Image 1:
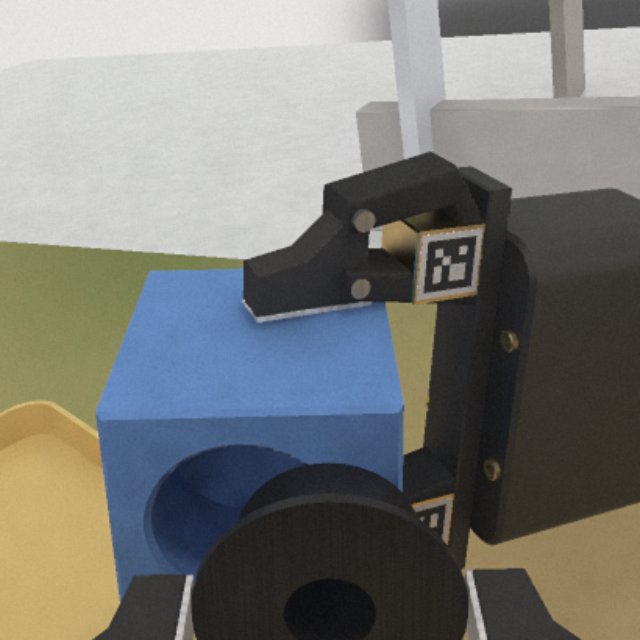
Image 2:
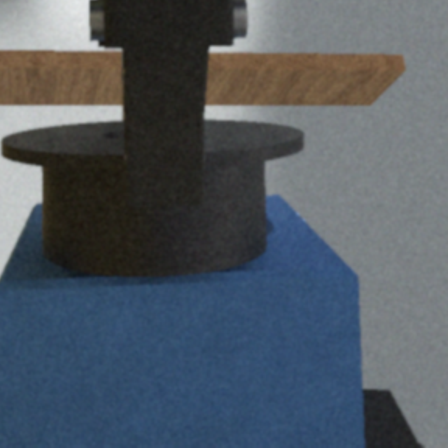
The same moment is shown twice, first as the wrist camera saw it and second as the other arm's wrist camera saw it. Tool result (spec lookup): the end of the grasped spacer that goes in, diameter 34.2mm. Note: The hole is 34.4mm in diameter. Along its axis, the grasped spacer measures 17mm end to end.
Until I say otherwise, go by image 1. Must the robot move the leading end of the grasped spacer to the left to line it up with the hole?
yes
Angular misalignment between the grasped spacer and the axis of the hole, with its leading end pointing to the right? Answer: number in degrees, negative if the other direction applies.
1
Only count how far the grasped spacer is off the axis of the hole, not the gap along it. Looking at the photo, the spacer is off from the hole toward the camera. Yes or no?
No
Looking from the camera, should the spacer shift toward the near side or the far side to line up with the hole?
Near side
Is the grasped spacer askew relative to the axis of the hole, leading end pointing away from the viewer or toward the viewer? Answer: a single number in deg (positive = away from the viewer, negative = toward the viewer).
0
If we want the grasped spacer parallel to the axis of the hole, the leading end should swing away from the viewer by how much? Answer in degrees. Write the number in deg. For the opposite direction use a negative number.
0
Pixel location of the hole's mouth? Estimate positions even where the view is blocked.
(243, 527)
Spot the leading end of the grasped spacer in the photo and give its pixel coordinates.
(328, 539)
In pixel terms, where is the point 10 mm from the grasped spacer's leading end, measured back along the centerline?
(329, 581)
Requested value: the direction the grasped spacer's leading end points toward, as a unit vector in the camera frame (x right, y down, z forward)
[0.00, -0.34, 0.94]
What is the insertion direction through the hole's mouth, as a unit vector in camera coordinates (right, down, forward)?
[-0.01, -0.34, 0.94]
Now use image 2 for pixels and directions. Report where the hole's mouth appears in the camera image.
(165, 226)
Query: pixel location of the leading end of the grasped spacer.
(154, 245)
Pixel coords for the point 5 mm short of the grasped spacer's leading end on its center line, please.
(154, 212)
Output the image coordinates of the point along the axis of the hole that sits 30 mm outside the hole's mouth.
(161, 51)
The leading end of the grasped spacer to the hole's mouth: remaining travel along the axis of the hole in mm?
0.8 mm
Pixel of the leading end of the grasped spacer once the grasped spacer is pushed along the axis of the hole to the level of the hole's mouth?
(155, 250)
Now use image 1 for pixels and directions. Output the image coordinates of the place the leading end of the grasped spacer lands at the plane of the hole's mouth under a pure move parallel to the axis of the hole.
(328, 536)
